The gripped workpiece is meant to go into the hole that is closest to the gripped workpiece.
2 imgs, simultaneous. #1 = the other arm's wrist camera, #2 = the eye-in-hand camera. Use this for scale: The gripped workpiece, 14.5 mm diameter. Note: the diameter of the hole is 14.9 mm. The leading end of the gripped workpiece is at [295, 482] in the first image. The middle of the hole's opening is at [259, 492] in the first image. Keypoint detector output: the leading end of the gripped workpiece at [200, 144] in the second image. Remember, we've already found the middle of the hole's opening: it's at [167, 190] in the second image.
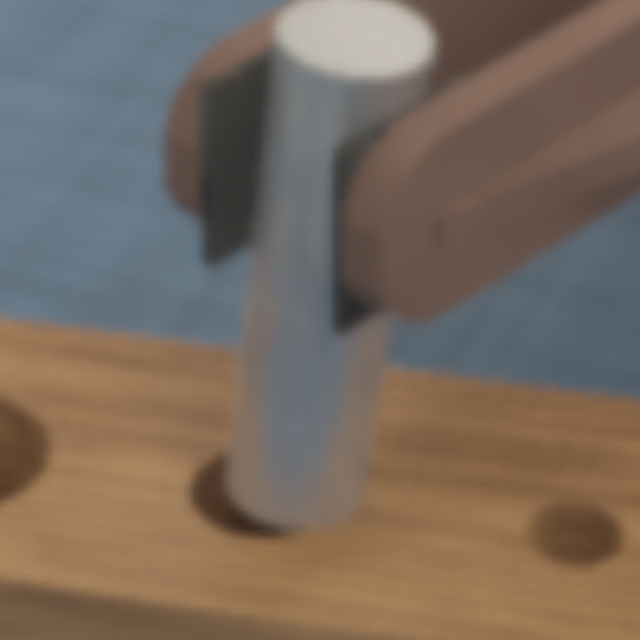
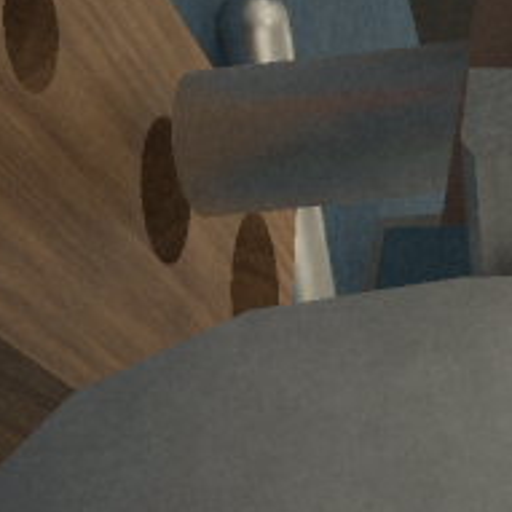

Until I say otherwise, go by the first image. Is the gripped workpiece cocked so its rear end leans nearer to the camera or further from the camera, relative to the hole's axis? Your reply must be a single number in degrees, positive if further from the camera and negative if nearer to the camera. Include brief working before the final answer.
Tip at [295, 482]
50 mm back along its center line: [350, 71]
If it were straight, that would be at [316, 61]
The difference has a component of 7.2 px nearer to the camera
At about 5.44 px/mm, that's 7.2 / 5.44 = 1.3 mm
Its rear end leans asin(1.3 / 50) = 1° that way, so its tip points further from the camera
=> -1
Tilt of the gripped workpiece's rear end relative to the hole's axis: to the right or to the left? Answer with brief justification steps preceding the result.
Tip at [295, 482]
50 mm back along its center line: [350, 71]
If it were straight, that would be at [316, 61]
The difference has a component of 34.1 px to the right
At about 10.84 px/mm, that's 34.1 / 10.84 = 3.1 mm
Its rear end leans asin(3.1 / 50) = 4° that way, so its tip points to the left
=> Right
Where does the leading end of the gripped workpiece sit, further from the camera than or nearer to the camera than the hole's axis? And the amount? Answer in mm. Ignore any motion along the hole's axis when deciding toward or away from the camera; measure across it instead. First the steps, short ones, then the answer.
The first image: tip at [295, 482], hole at [259, 492]
The second image: tip at [200, 144], hole at [167, 190]
Let g be the gap along the axis, d the offset away from the first image's camera, and s the offset to the right in the first image
s ≈ 3.7 mm
In the first image it looks 1.2 mm out along the axis: 0.77 g + 0.63 d - 0.01 s = 1.2
In the second image it looks -4.3 mm across the axis (down is positive): 0.96 d - 0.27 s = -4.3
Solving: g = 4.4 mm, d = -3.4 mm
=> 3.4 mm nearer
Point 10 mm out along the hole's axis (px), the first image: [262, 417]
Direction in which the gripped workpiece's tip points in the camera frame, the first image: [-0.08, 0.82, 0.57]
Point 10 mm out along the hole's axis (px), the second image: [266, 184]
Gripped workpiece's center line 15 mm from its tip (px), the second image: [349, 128]
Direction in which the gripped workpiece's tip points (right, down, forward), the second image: [-0.99, 0.10, 0.08]
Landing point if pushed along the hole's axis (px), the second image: [156, 146]
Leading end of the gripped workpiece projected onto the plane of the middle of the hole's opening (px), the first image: [293, 515]
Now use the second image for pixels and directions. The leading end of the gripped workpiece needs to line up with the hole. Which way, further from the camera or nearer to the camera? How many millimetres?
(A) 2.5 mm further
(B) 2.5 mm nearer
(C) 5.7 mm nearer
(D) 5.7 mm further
A
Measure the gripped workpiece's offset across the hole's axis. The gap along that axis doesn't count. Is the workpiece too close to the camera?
Yes.
